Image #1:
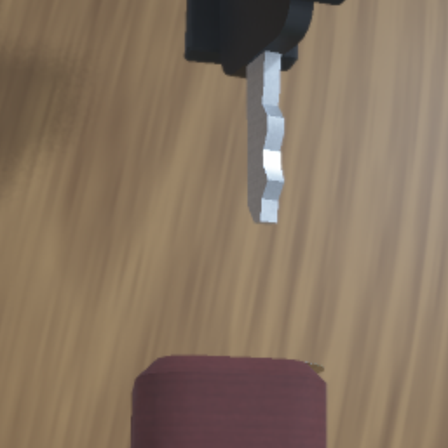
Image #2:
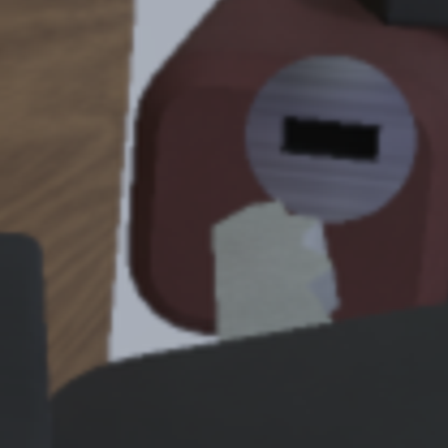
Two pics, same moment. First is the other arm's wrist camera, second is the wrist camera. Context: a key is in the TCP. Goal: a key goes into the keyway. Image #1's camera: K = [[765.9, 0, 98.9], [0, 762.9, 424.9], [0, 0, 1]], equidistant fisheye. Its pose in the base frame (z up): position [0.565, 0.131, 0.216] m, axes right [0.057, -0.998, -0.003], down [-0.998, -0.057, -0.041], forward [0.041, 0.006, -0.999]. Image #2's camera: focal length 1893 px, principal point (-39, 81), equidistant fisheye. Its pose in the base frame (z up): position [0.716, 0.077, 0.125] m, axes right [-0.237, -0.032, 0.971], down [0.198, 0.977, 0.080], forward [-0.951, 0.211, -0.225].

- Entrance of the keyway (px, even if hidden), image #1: (274, 369)
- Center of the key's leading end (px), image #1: (265, 223)
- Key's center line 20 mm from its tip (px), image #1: (264, 85)
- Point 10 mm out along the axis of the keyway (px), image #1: (273, 293)
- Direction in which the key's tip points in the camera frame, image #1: [-0.03, 1.00, 0.09]
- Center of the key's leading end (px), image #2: (267, 220)
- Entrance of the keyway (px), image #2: (330, 139)
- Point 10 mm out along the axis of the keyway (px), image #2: (316, 174)
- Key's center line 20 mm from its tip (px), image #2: (282, 332)
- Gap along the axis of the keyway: 20.5 mm
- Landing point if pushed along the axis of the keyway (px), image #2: (302, 141)
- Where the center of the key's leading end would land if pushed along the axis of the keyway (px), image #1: (267, 371)
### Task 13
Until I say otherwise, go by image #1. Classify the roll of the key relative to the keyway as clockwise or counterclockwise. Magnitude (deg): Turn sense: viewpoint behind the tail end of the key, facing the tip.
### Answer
14 deg counterclockwise
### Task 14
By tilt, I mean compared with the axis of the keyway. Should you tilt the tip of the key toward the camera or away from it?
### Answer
toward
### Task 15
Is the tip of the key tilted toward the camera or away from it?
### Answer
away
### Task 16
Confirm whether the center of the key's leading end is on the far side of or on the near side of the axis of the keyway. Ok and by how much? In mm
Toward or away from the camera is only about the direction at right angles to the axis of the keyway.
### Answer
1.9 mm to the far side
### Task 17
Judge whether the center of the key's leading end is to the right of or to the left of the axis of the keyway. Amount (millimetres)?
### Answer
0.8 mm left
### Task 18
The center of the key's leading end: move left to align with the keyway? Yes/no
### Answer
No
